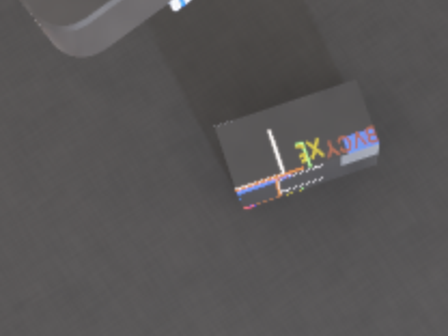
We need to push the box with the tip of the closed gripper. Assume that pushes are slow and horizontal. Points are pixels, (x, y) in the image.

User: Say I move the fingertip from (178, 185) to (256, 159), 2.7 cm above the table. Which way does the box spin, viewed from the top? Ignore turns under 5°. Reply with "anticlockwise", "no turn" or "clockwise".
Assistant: no turn

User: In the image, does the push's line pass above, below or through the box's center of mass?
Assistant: Through it

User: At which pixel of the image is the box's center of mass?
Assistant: (298, 146)
